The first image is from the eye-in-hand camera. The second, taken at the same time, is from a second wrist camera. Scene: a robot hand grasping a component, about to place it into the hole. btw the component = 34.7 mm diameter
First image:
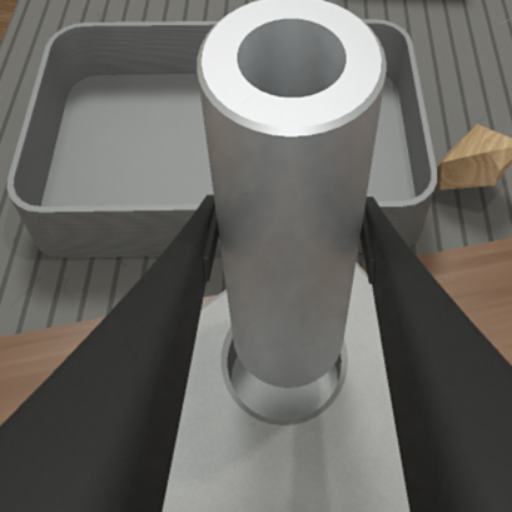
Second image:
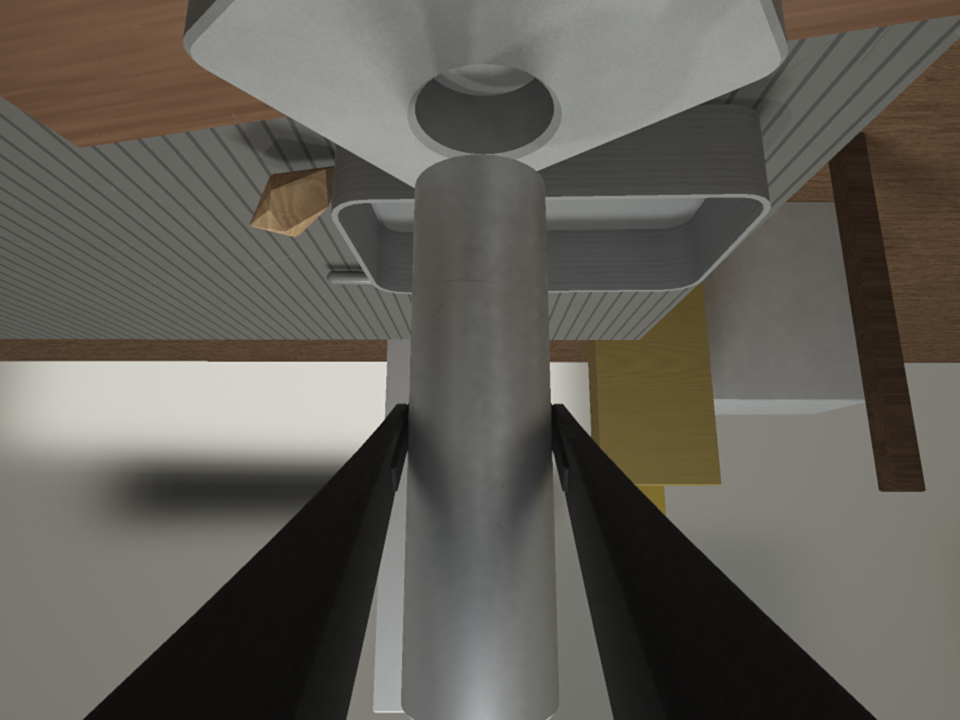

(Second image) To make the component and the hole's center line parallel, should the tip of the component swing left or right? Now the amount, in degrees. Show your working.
Tip at (480, 191)
50 mm back along its center line: (480, 375)
If it were straight, that would be at (479, 374)
The difference has a component of 0.3 px right
At about 4.04 px/mm, that's 0.3 / 4.04 = 0.1 mm
Its rear end leans asin(0.1 / 50) = 0° that way
Final answer: 0°

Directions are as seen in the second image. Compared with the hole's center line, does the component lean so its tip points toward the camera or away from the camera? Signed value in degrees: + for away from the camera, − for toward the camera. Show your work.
If it were straight, the component would be seen about 60° from end-on
It's seen about 61° from end-on
Its rear end leans 61 - 60 = 1° away from the camera, so its tip points toward the camera
Final answer: -1

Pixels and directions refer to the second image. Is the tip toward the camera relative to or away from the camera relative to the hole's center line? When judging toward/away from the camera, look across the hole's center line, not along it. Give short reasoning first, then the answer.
The second image: tip at (480, 191), hole at (484, 120)
The first image: tip at (288, 329), hole at (284, 356)
Let g be the gap along the axis, d the offset away from the second image's camera, and s the offset to the right in the second image
s ≈ -1.2 mm
In the second image it looks 17.4 mm out along the axis: 0.81 g + 0.59 d = 17.4
In the first image it looks 7.8 mm out along the axis: 0.34 g + 0.94 d + 0.01 s = 7.8
Solving: g = 20.9 mm, d = 0.7 mm
Final answer: Away

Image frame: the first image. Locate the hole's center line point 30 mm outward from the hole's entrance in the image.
(284, 320)

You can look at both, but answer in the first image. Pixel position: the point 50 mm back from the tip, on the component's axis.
(289, 251)

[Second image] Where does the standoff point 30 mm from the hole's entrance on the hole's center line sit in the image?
(484, 221)

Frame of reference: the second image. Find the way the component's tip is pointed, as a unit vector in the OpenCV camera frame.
[0.00, -0.98, 0.22]

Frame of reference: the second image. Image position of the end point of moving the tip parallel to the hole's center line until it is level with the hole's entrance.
(480, 122)

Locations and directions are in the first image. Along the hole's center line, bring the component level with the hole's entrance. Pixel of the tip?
(288, 354)

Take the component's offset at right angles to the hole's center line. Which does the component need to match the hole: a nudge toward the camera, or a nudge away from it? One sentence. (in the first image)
It needs a nudge toward the camera.
